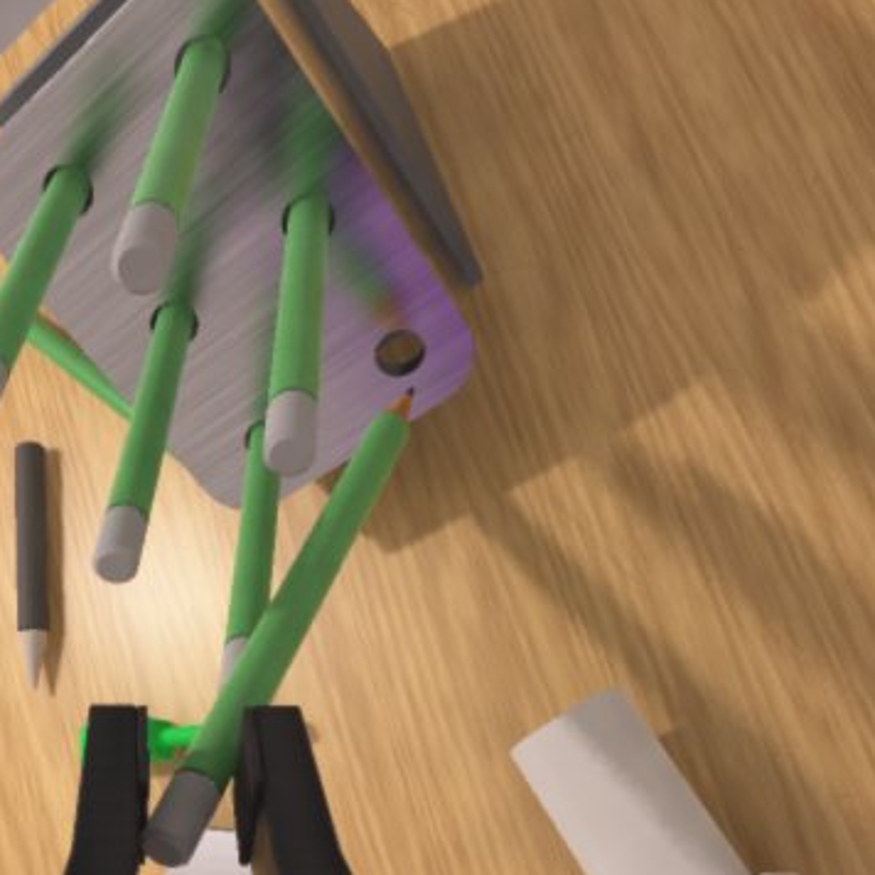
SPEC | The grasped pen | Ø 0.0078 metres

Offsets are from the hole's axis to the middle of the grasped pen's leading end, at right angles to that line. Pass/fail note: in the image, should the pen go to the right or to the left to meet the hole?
To the left
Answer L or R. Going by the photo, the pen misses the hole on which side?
R
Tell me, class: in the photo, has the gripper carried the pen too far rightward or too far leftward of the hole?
It has carried it too far rightward.
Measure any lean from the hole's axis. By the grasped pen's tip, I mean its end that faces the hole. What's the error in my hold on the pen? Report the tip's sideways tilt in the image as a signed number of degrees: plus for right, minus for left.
16°
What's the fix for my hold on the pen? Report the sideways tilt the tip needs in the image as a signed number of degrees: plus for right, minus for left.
-16°
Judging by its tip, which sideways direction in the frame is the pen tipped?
Right
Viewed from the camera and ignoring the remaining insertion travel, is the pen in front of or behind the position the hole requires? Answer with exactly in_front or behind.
behind
